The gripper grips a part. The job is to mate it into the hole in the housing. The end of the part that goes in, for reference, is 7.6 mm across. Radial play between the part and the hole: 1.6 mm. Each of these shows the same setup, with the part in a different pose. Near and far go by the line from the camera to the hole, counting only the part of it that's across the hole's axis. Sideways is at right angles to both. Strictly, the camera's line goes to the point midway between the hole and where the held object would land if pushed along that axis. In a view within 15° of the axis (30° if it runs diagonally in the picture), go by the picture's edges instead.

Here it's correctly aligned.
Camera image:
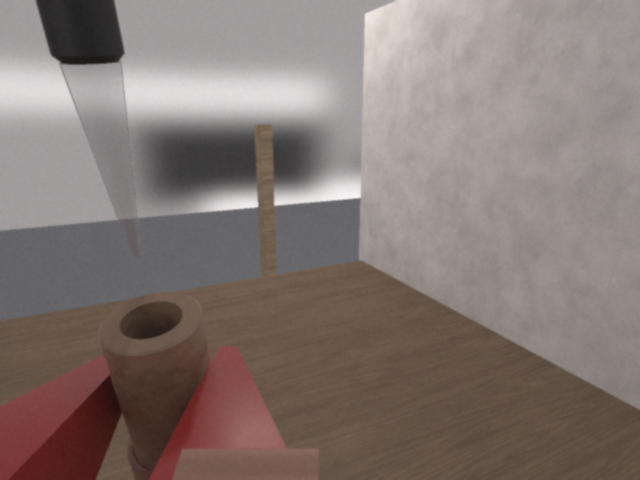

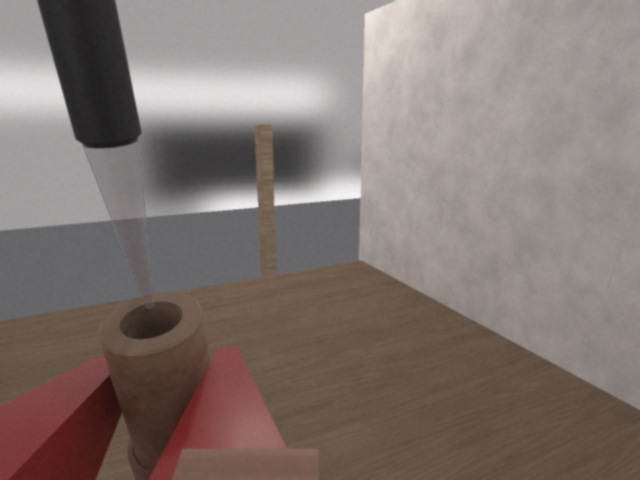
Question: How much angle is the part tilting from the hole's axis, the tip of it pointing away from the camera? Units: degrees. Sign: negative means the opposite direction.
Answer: 0

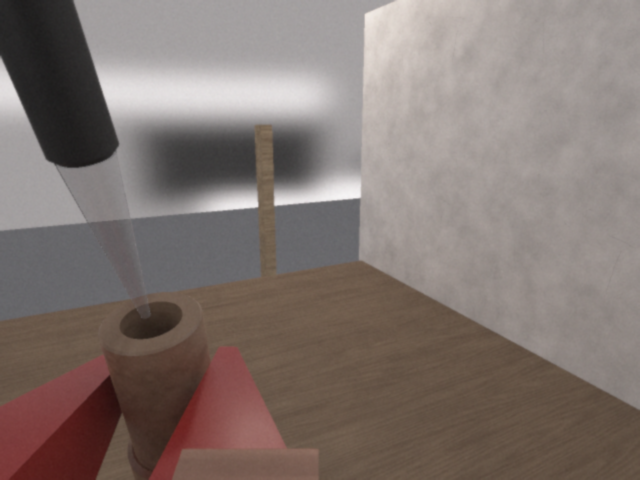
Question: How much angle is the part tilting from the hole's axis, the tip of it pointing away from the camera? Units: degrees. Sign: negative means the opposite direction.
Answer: 6

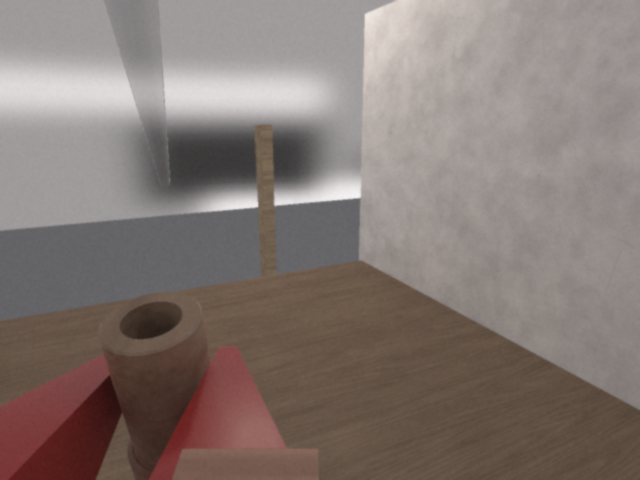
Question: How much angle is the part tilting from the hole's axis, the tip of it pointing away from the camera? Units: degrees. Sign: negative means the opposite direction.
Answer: 0
